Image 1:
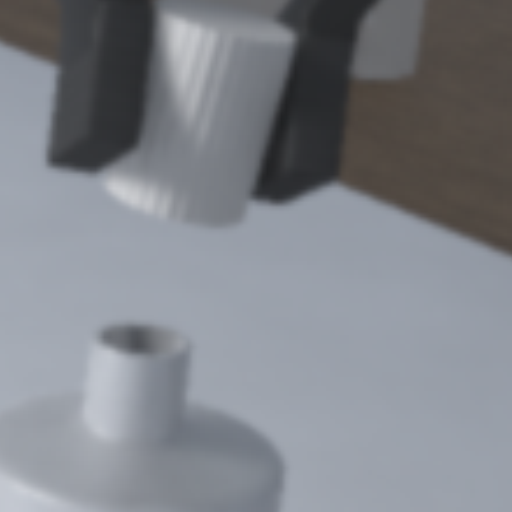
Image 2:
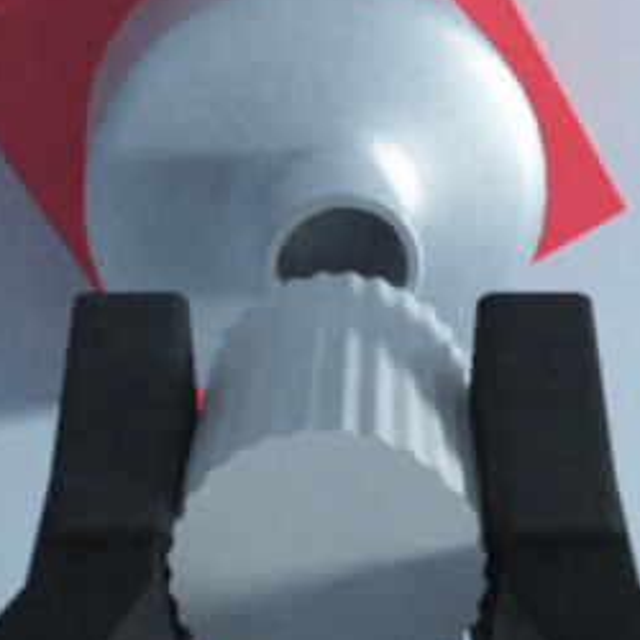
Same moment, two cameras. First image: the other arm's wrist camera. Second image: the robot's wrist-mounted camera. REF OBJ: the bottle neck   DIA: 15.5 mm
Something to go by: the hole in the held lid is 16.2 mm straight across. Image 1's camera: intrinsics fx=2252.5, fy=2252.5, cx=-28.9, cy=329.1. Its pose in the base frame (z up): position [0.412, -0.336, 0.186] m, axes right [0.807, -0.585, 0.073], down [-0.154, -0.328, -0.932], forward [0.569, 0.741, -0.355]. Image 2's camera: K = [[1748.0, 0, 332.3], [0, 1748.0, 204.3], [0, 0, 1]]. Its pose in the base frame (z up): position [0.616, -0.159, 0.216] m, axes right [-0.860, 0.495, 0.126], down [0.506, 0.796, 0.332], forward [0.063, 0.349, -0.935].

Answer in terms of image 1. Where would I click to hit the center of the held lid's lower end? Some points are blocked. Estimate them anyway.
(174, 200)

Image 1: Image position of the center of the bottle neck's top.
(142, 339)

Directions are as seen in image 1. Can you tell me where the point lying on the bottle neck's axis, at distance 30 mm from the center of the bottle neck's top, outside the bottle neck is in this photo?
(162, 151)

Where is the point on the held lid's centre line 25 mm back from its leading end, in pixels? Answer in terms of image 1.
(218, 42)

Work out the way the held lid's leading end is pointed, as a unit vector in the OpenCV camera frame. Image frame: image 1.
[-0.23, 0.91, 0.34]

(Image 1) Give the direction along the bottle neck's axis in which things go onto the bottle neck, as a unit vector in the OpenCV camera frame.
[-0.07, 0.93, 0.36]

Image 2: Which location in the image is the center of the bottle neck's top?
(342, 270)

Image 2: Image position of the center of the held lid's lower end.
(338, 393)

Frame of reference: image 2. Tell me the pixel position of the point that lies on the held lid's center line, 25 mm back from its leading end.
(328, 546)

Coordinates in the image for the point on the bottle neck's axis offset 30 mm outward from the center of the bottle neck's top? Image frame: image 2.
(393, 410)

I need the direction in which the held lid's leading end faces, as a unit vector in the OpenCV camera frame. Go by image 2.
[0.03, -0.32, 0.95]

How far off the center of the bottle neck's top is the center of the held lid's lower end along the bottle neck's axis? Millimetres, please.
21.8 mm

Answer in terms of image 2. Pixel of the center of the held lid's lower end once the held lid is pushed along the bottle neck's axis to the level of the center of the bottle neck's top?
(308, 294)

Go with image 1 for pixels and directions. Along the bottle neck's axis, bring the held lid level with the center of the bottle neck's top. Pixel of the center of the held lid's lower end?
(159, 334)

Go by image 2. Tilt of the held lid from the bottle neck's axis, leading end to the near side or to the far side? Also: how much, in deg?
Far side, 3°

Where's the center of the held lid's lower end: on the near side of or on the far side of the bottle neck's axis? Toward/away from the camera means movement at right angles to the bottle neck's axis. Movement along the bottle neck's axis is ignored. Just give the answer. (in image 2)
Far side

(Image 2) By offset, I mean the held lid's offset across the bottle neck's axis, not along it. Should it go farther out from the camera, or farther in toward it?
Farther in toward the camera, 1.3 mm.

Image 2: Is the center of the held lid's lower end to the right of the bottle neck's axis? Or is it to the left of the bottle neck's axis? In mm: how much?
Left, 3.7 mm

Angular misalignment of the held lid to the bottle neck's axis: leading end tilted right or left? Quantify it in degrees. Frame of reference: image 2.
Right, 8°

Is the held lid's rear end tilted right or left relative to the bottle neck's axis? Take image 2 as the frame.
Left

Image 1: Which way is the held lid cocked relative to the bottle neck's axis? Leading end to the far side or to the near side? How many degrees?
Near side, 1°
